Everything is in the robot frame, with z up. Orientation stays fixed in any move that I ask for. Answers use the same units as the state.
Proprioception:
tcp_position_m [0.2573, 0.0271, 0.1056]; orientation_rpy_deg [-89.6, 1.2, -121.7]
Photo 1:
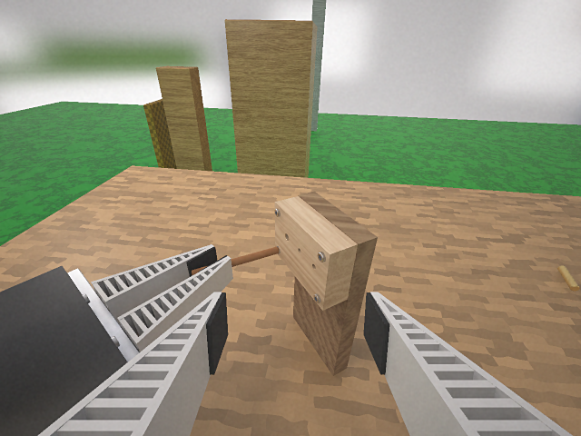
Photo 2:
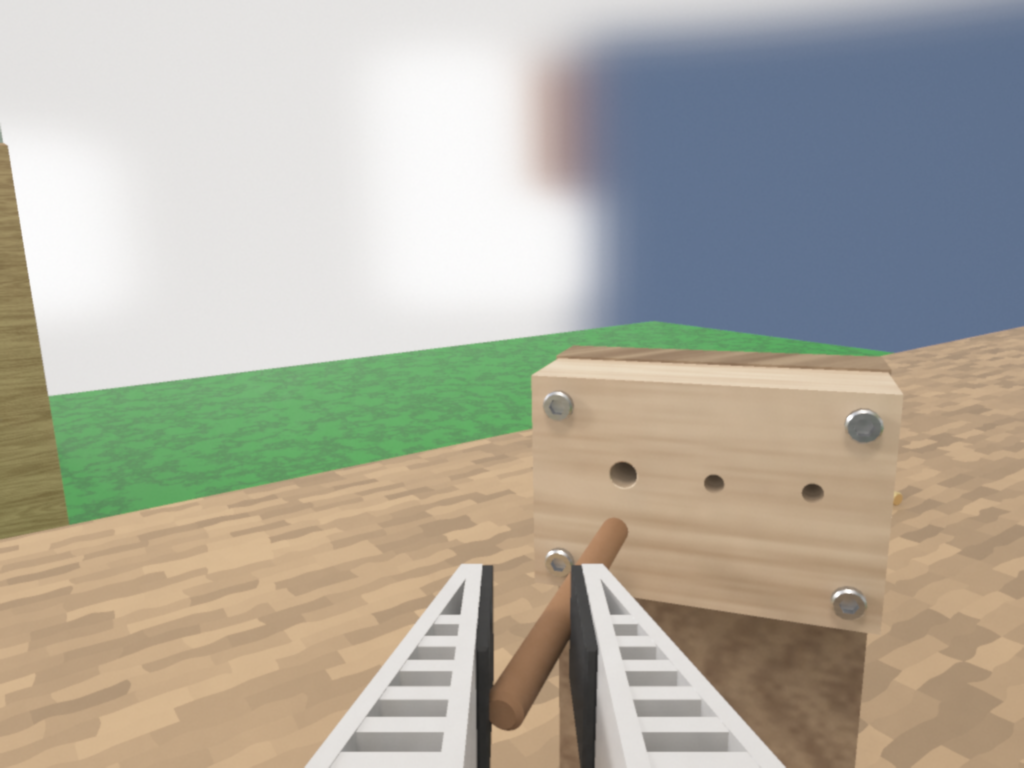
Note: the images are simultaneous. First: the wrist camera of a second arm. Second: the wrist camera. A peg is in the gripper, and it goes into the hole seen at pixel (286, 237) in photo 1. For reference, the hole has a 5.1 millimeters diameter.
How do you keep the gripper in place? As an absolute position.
[0.2573, 0.0271, 0.1056]
